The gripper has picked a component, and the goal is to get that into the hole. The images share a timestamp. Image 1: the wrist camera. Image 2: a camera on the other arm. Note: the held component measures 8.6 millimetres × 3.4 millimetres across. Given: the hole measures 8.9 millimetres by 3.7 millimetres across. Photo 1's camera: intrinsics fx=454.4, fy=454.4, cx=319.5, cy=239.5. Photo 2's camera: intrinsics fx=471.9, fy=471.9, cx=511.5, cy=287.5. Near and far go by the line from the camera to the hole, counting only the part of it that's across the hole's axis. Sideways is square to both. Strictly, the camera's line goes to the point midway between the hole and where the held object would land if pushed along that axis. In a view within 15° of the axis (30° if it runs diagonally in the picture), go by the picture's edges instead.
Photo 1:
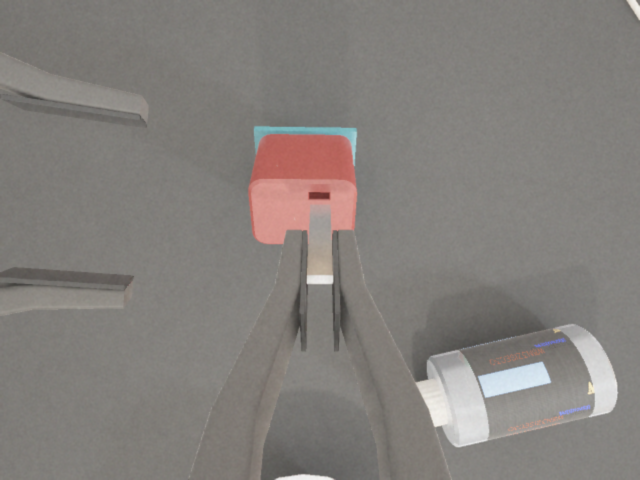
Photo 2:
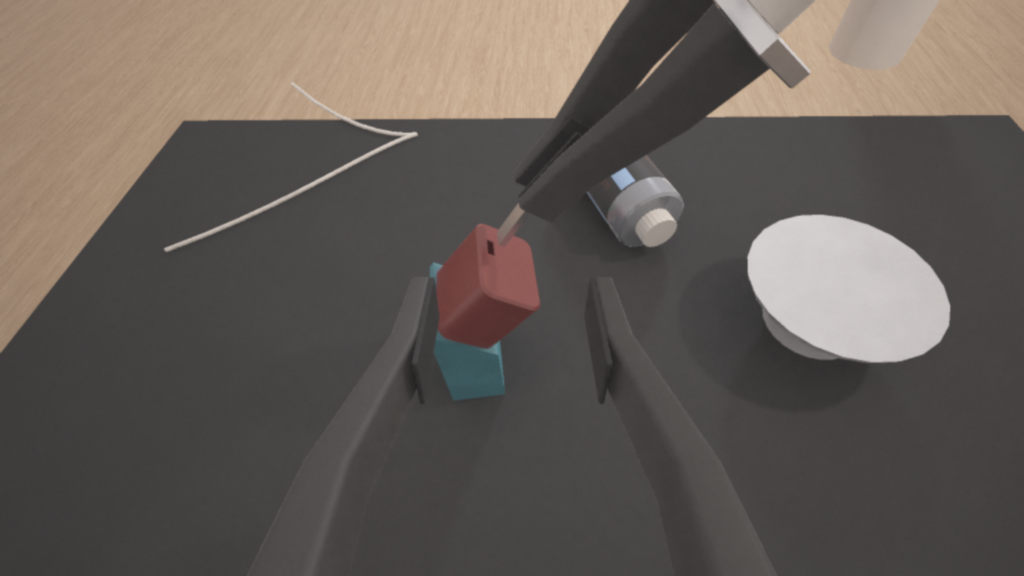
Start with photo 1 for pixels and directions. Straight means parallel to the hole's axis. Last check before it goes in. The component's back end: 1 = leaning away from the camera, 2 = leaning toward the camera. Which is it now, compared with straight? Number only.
2
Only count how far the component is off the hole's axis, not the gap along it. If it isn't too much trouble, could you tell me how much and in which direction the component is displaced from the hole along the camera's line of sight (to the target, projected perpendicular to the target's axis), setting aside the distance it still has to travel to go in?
1.3 mm away from the camera
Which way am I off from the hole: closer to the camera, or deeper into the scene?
Deeper into the scene.
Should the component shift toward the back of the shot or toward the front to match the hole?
Toward the front
